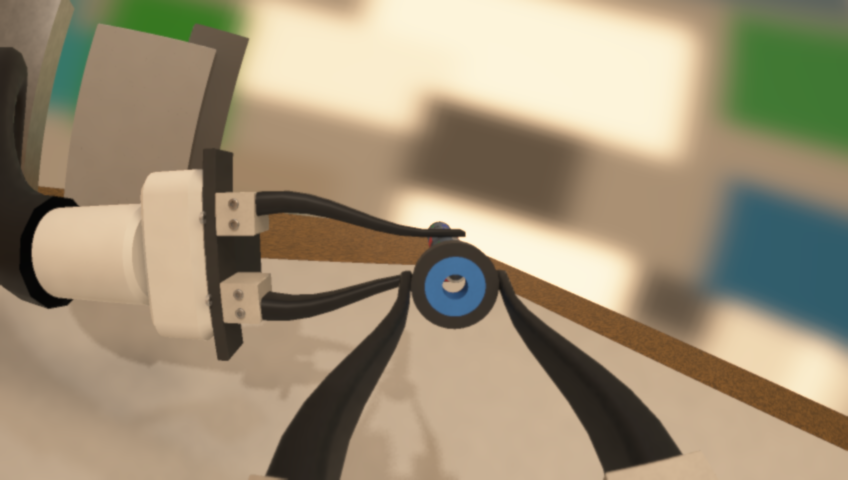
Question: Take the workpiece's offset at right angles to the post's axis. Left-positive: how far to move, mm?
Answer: -1.0 mm
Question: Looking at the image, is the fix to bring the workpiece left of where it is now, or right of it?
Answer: The fix is to bring it right.
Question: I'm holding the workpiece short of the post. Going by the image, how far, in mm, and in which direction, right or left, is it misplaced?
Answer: 1.0 mm, left
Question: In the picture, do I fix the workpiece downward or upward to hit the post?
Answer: Fix it upward in the picture.
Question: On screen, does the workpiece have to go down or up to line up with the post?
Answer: Up
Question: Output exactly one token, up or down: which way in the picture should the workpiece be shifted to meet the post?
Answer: up
